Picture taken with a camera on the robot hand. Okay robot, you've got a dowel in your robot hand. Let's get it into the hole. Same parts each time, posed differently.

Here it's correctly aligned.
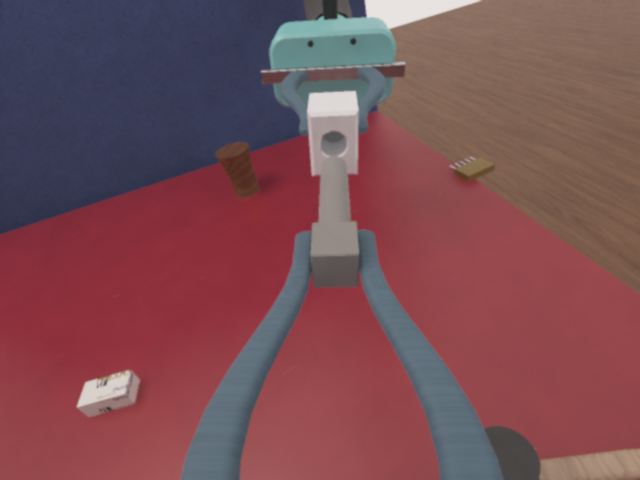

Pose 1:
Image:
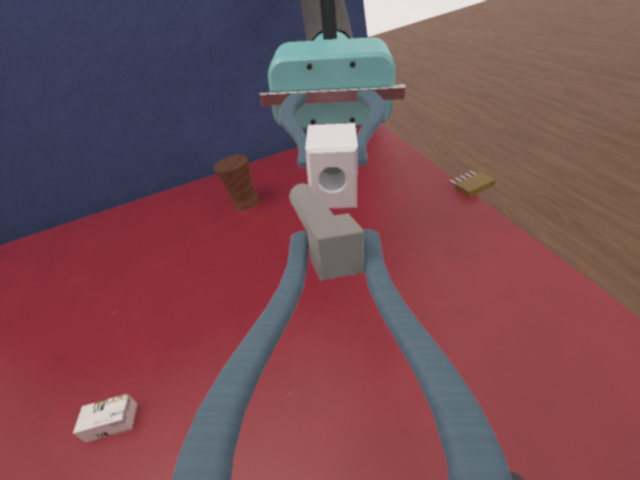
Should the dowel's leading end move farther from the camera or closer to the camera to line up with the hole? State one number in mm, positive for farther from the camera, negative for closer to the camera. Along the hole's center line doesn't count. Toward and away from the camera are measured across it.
-2.2
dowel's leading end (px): (302,196)
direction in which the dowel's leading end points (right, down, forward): [-0.22, -0.39, 0.89]

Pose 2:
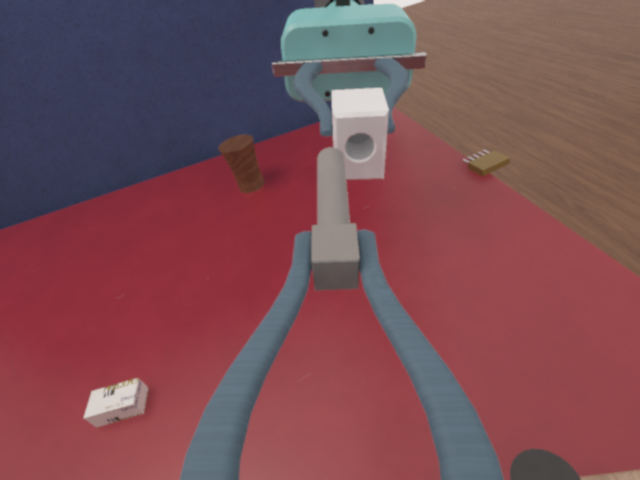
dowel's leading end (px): (330,159)
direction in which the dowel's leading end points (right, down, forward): [0.00, -0.71, 0.70]

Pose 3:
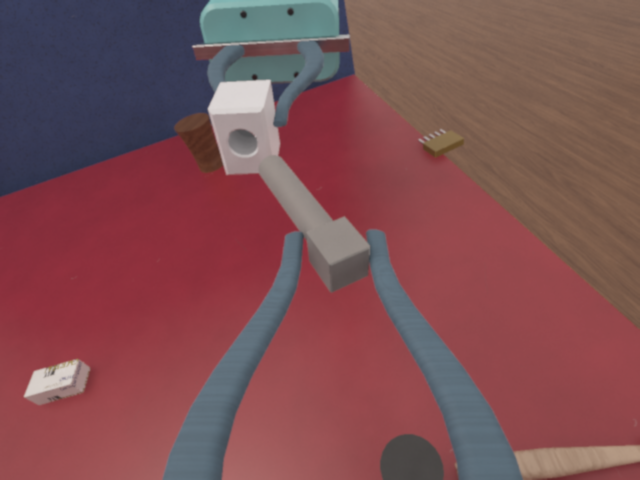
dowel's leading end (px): (271,167)
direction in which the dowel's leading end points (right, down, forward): [-0.46, -0.62, 0.63]

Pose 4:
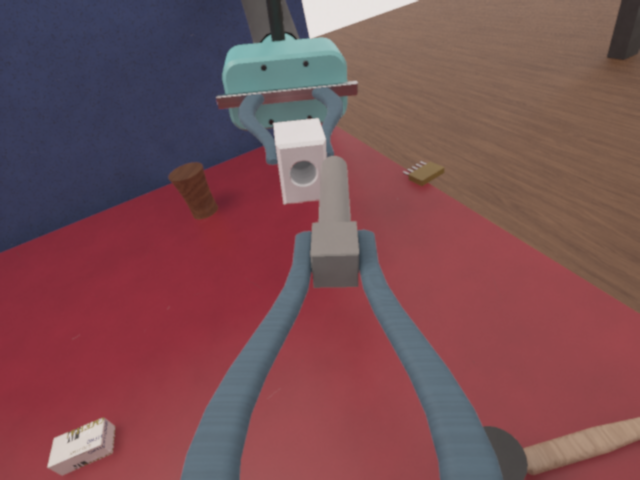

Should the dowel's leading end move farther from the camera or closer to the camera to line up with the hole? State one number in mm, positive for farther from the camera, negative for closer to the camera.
10.1
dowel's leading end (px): (333,167)
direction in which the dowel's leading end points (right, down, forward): [0.03, -0.64, 0.77]

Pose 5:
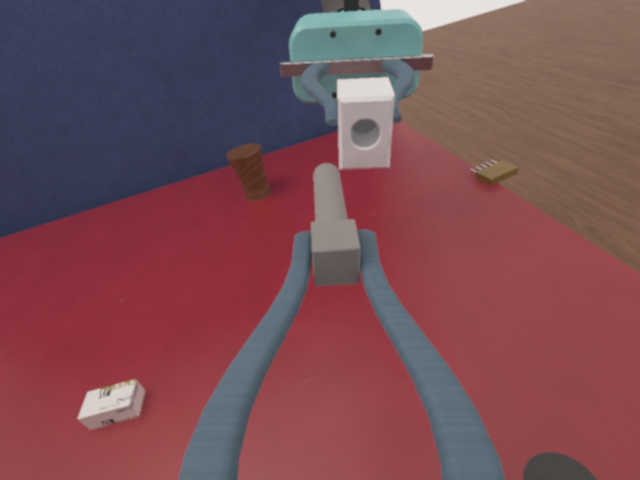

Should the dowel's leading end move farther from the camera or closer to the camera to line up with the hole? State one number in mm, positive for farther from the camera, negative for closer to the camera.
-15.4
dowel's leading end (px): (326,175)
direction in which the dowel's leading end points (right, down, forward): [-0.03, -0.58, 0.81]

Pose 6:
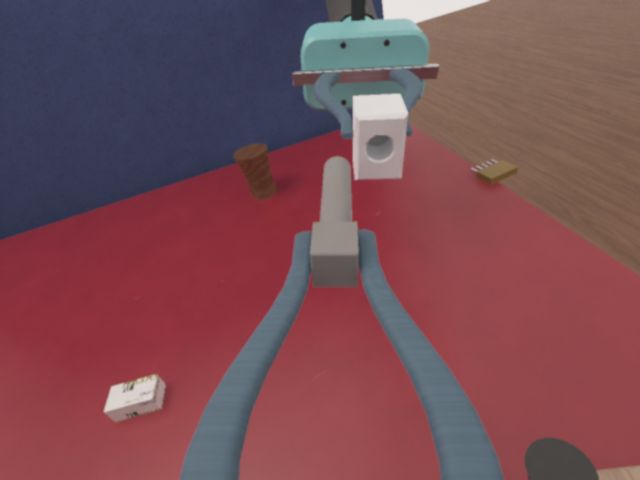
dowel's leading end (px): (337,168)
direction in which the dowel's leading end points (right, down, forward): [0.05, -0.64, 0.77]

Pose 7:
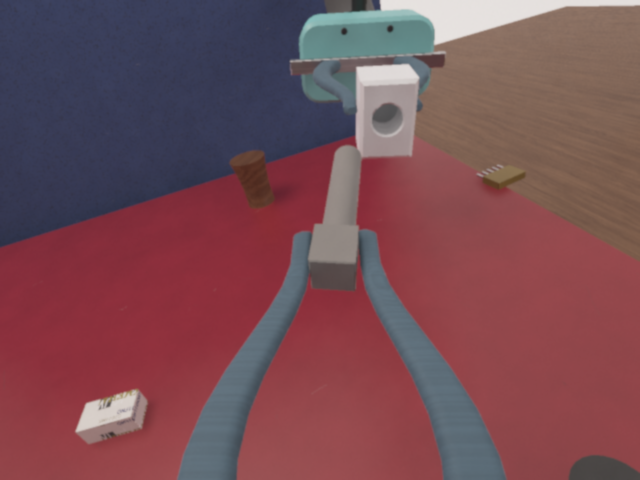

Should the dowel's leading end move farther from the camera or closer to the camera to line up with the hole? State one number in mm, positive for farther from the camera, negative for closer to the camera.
-9.6
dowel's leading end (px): (348,157)
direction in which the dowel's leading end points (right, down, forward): [0.13, -0.72, 0.68]
